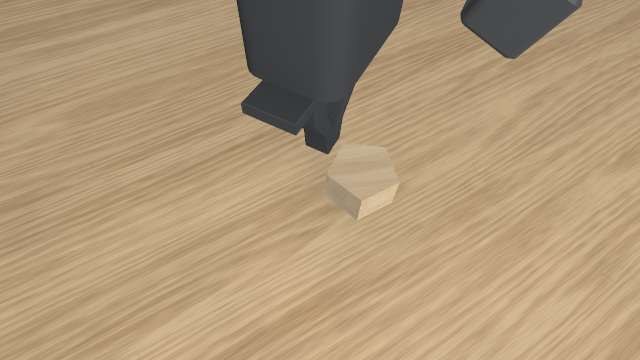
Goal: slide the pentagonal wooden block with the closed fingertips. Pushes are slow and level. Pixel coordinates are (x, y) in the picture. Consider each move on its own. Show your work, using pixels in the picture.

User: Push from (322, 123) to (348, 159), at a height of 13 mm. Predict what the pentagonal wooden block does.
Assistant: Center of mass: (361, 179)
The line of the push goes through the center of mass.
That leaves almost no lever to turn it.
Answer: It slides along with almost no turn.

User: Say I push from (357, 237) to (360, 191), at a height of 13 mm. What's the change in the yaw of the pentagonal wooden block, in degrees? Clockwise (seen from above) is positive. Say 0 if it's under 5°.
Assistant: Center of mass: (361, 179)
The line of the push goes through the center of mass.
That leaves almost no lever to turn it.
Answer: 0
